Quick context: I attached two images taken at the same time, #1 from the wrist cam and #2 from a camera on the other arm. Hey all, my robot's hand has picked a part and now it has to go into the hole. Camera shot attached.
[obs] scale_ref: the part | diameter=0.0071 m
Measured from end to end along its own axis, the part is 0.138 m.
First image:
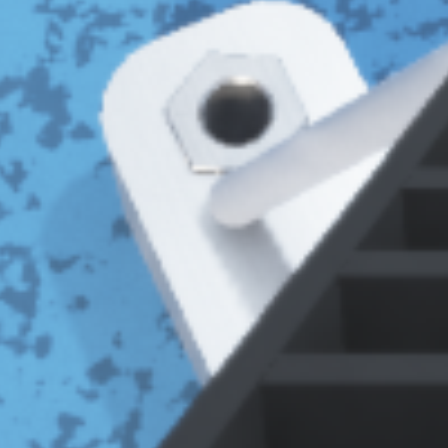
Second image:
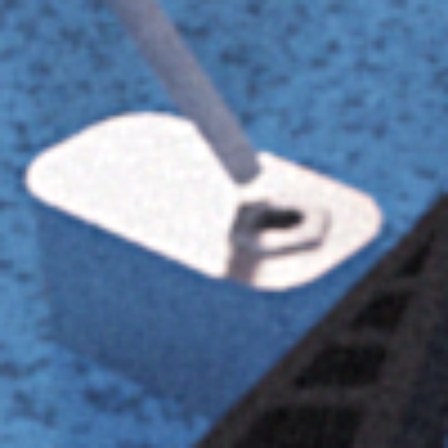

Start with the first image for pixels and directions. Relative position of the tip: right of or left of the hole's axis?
Left

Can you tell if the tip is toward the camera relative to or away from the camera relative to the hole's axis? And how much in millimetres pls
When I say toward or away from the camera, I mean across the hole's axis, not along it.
Toward, 13.1 mm

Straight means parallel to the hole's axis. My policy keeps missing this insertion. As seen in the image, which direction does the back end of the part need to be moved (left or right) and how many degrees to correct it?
Left, 25 degrees

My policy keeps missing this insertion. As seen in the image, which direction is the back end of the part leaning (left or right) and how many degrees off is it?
Right, 25 degrees

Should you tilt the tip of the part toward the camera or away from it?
toward

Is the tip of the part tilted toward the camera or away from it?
away
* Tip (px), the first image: (233, 200)
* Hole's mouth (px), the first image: (236, 111)
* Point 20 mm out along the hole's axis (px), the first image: (233, 57)
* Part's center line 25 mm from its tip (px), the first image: (318, 152)
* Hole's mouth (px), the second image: (278, 218)
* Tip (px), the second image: (248, 176)
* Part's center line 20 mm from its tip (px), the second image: (195, 97)
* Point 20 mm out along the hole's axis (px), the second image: (273, 120)
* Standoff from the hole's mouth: 1.7 mm
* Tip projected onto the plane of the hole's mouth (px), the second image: (249, 184)
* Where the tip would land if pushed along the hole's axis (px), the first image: (233, 204)

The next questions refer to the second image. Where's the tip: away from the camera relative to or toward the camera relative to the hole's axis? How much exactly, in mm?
Away, 12.2 mm
